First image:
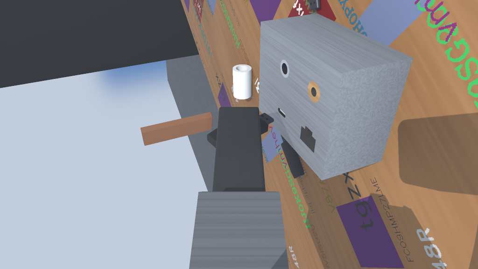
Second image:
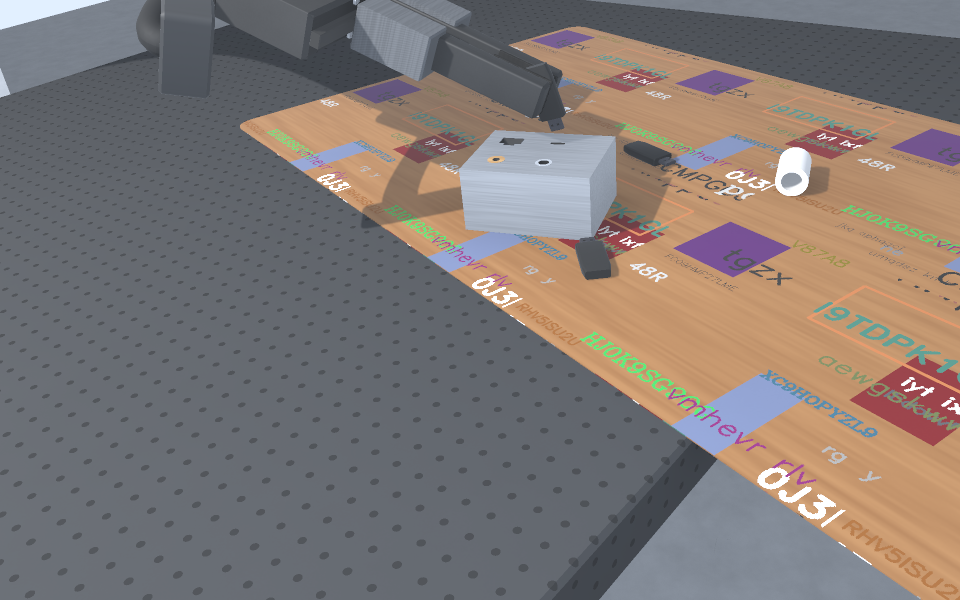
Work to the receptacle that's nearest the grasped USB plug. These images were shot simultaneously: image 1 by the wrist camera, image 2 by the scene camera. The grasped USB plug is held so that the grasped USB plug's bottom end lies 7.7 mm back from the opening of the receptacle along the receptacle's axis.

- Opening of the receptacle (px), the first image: (281, 112)
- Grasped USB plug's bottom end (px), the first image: (269, 117)
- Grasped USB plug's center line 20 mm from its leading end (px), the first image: (241, 130)
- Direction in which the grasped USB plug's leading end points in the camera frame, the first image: [0.77, -0.38, 0.51]
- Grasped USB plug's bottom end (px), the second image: (557, 129)
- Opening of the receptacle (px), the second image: (557, 143)
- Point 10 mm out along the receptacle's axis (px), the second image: (556, 126)
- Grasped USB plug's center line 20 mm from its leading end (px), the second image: (545, 95)
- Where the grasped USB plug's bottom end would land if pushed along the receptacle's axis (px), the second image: (558, 142)
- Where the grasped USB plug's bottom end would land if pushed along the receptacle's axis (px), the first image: (281, 114)
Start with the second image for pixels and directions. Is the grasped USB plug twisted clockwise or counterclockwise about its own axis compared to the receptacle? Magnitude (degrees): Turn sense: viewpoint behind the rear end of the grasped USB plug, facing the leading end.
4.0 degrees clockwise
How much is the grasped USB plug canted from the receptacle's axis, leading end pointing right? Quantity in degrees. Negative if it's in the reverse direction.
16.3
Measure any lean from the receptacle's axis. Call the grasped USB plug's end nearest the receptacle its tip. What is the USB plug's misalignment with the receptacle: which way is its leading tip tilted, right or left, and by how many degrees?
Right, 16.3 degrees
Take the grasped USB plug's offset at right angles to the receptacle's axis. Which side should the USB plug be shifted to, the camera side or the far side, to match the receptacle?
The camera side, 0.9 mm.
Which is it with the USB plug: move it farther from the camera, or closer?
Move it closer to the camera, 0.9 mm.
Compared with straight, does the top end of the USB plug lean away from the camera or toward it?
away
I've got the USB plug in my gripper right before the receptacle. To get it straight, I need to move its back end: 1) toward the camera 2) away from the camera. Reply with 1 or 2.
1
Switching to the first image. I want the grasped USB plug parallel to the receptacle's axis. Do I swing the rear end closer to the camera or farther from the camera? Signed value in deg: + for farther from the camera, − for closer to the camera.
14.1
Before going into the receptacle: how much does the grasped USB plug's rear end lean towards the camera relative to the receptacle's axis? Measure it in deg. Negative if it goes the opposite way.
14.1
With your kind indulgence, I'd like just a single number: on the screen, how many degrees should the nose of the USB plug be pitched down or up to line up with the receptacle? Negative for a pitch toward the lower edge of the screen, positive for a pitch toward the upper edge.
-9.7°
